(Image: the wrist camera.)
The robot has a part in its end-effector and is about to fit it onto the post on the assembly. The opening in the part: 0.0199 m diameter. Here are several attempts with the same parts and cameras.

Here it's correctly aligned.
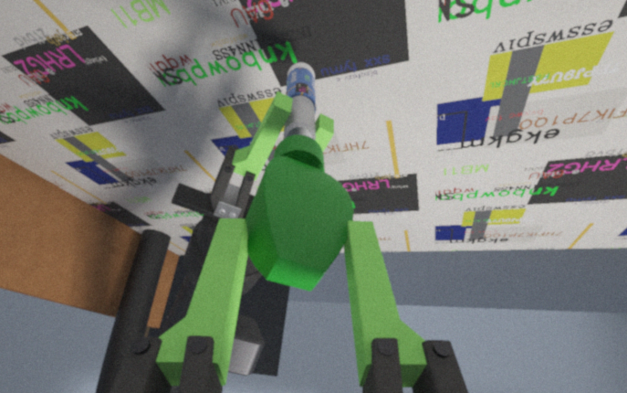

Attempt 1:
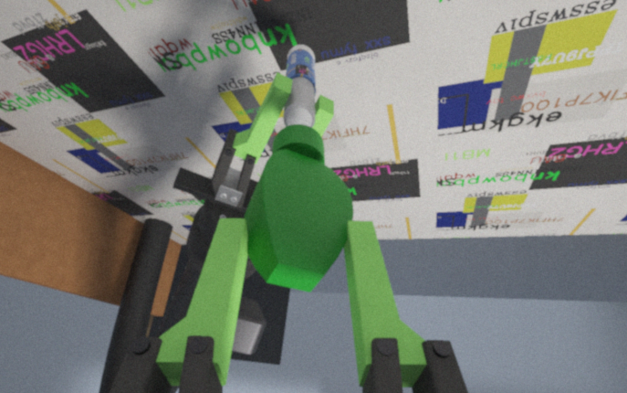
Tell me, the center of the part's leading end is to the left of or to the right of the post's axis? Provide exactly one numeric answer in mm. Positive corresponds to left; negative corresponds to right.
0.0
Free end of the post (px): (299, 120)
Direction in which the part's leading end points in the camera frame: [0.00, -0.79, 0.62]

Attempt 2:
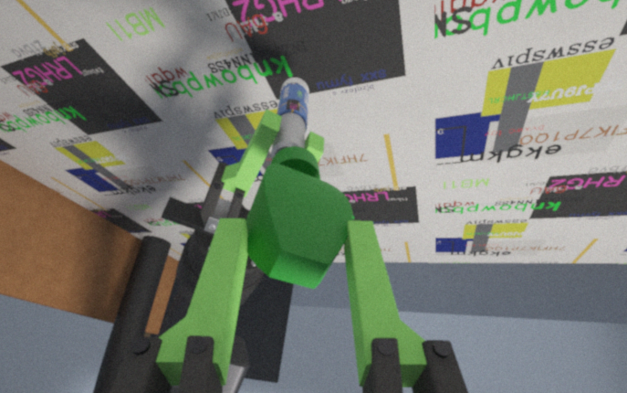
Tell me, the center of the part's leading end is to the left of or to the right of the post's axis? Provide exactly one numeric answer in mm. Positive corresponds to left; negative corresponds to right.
-4.6
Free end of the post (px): (287, 158)
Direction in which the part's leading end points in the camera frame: [-0.05, -0.64, 0.77]

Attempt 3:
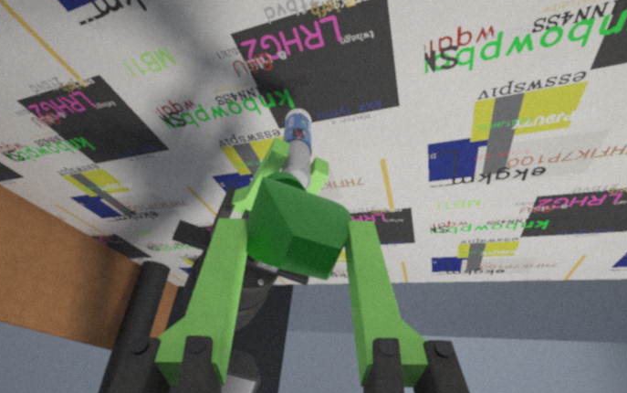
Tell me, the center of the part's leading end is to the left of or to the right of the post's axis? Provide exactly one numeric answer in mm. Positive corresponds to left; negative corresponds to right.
+8.0
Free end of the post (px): (295, 181)
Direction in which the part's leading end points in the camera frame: [-0.20, -0.43, 0.88]

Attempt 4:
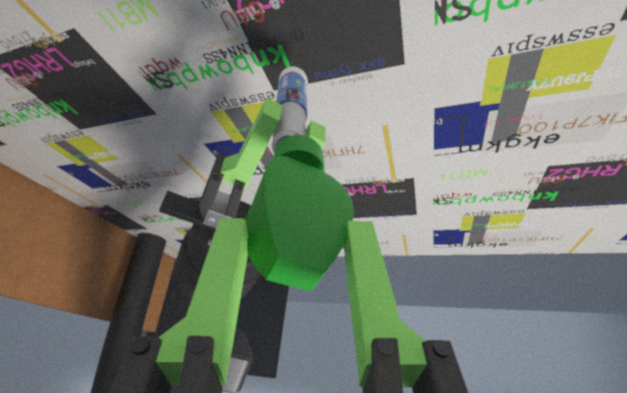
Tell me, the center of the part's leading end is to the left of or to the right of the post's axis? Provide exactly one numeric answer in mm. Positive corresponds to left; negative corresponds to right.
-5.7
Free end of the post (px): (288, 147)
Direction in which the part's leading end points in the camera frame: [0.00, -0.72, 0.69]

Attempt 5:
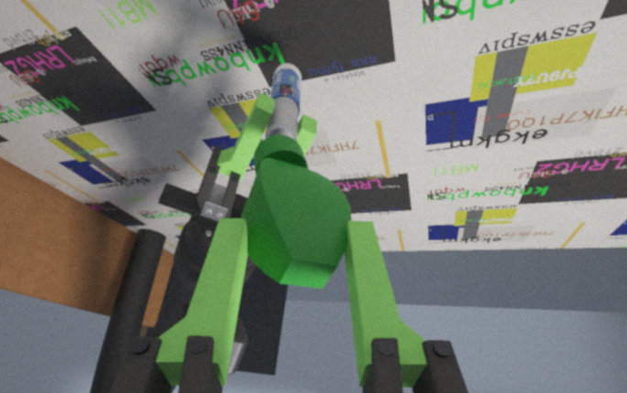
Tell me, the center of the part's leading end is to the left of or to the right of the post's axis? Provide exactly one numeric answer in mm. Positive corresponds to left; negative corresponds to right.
+0.3
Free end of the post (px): (281, 140)
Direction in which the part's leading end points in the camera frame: [-0.19, -0.71, 0.68]

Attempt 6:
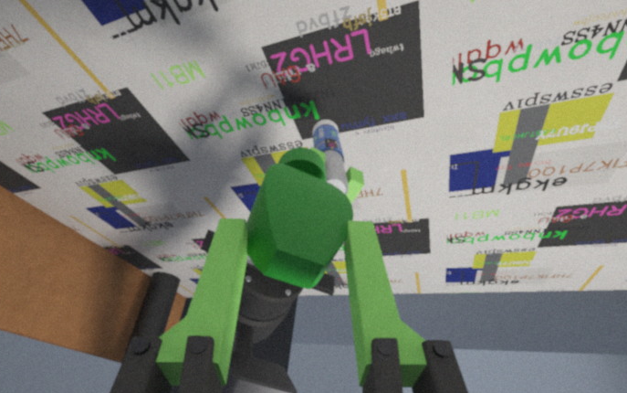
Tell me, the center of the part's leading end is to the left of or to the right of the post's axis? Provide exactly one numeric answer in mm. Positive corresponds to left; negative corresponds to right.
+17.3
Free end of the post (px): (333, 190)
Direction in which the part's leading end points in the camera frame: [0.02, -0.63, 0.78]

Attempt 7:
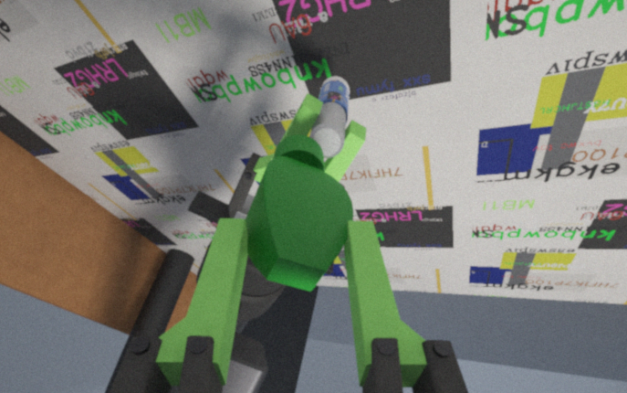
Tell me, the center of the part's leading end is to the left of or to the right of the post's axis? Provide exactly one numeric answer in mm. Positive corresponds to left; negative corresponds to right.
+11.9
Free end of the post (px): (326, 142)
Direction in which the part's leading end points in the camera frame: [0.00, -0.72, 0.69]
